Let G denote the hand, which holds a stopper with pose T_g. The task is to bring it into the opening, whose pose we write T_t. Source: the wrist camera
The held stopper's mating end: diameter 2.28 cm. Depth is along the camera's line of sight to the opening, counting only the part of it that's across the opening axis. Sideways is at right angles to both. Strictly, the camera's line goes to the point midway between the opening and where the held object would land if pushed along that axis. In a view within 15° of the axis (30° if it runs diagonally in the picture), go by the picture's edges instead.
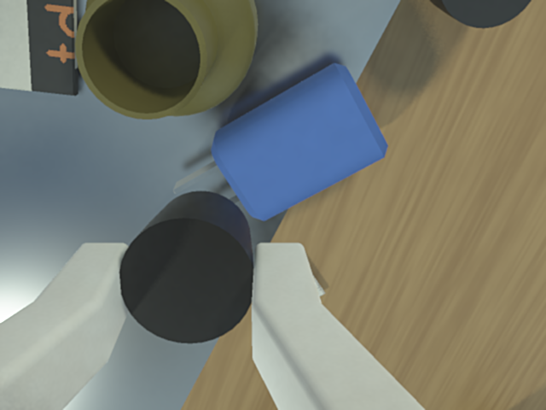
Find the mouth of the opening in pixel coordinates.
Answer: (141, 55)

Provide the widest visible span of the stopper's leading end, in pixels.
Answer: 97 px

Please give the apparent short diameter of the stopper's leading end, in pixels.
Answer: 90 px

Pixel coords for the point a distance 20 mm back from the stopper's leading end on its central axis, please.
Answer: (190, 273)

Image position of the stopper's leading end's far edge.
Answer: (181, 276)

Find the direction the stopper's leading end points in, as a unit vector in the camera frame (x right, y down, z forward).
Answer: [0.00, -0.28, 0.96]

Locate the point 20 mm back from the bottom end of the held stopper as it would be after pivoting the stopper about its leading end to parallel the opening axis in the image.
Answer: (190, 286)

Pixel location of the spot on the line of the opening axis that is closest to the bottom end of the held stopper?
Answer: (137, 58)

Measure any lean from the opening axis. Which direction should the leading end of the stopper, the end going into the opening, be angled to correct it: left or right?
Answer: left

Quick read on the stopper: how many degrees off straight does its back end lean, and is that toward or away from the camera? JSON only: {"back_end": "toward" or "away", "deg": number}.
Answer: {"back_end": "toward", "deg": 6.5}

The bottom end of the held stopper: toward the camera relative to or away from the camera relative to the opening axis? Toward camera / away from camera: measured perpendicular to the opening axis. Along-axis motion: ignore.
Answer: Away

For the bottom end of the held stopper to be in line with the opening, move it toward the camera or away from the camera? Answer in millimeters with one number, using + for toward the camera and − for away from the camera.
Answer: 28.5

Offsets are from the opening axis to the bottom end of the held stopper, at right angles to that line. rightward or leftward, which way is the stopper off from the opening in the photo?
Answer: rightward

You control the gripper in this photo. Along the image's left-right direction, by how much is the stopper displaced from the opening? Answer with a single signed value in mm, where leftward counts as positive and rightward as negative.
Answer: -27.6 mm
